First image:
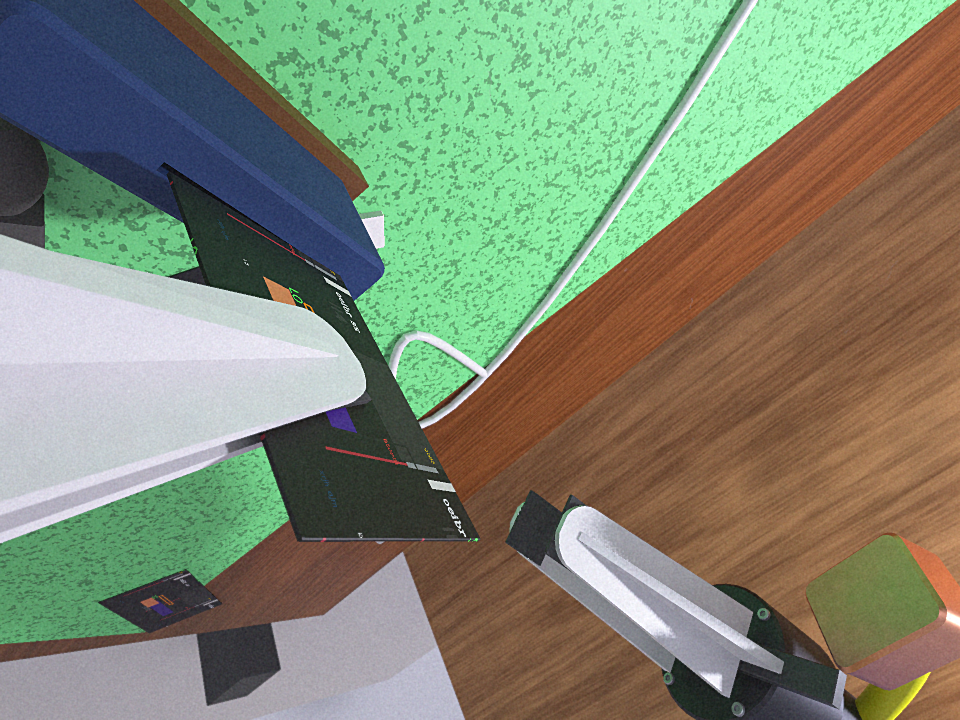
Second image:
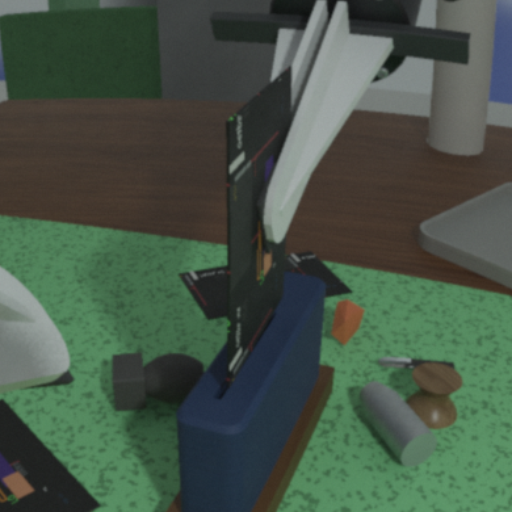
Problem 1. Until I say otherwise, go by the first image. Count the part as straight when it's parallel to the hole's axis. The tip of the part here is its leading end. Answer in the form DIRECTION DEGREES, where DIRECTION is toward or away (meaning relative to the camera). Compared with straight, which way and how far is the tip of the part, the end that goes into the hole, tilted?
toward 2.3
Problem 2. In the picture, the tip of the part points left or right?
left
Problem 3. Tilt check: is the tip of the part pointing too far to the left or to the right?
left
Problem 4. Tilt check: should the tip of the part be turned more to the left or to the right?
right
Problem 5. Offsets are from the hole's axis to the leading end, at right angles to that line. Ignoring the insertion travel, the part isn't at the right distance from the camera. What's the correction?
Move it farther from the camera.
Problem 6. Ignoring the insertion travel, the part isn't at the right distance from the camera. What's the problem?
It's too close to the camera.
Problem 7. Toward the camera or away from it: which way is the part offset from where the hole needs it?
Toward
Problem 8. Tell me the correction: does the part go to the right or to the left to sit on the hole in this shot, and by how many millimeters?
To the left, 1 millimeter
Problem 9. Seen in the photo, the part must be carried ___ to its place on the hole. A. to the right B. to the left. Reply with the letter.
B
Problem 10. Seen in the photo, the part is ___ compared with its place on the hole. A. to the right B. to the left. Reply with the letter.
A
